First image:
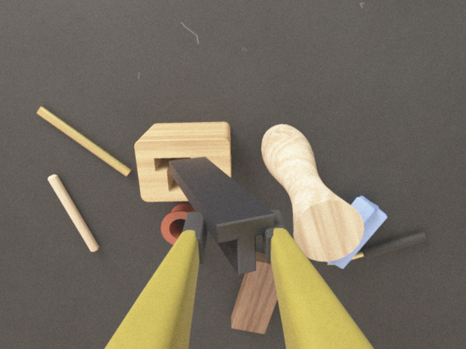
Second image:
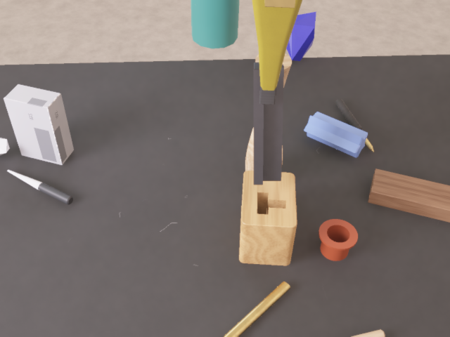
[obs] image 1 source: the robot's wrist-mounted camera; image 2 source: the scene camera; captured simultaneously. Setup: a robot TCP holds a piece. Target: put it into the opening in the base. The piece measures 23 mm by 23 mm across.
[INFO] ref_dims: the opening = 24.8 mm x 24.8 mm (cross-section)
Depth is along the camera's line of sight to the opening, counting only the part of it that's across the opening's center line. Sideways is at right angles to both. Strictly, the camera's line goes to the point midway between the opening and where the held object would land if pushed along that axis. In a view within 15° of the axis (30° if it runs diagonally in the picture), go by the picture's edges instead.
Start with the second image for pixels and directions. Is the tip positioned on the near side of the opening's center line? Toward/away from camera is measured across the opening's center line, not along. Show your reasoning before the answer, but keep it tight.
The second image: tip at (267, 179), opening at (272, 203)
The first image: tip at (188, 175), opening at (173, 174)
Let g be the gap along the axis, d the offset away from the second image's camera, and s the offset to the right in the second image
s ≈ -6.2 mm
In the second image it looks 19.5 mm out along the axis: 0.68 g + 0.73 d + 0.01 s = 19.5
In the first image it looks 8.7 mm across the axis (right is positive): 0.93 d + 0.37 s = 8.7
Solving: g = 16.1 mm, d = 11.8 mm
So: no
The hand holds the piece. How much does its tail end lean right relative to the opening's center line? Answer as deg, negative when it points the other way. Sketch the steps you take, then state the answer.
Tip at (267, 179)
50 mm back along its center line: (268, 122)
If it were straight, that would be at (272, 133)
The difference has a component of 5.5 px left
At about 1.27 px/mm, that's 5.5 / 1.27 = 4.3 mm
Its tail end leans asin(4.3 / 50) = 5° that way, so its tip points right
So: -5
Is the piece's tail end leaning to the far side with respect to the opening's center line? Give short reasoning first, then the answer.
If it were straight, the piece would be seen about 45° from end-on
It's seen about 65° from end-on
Its tail end leans 65 - 45 = 20° to the far side, so its tip points to the near side
So: yes
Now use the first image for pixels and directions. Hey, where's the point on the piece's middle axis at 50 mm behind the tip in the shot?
(211, 203)
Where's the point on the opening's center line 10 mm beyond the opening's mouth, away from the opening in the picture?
(171, 180)
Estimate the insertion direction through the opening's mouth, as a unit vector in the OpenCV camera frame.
[-0.01, -0.36, 0.93]
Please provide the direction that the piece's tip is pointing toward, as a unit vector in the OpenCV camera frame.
[-0.35, -0.27, 0.90]
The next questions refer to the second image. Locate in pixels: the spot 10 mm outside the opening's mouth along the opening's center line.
(273, 195)
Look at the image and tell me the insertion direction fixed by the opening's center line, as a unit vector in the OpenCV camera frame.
[-0.02, 0.72, 0.69]
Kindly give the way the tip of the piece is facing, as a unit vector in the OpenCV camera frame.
[0.02, 0.92, 0.40]
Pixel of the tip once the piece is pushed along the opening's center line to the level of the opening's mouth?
(265, 192)
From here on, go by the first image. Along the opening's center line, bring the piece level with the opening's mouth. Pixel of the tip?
(191, 167)
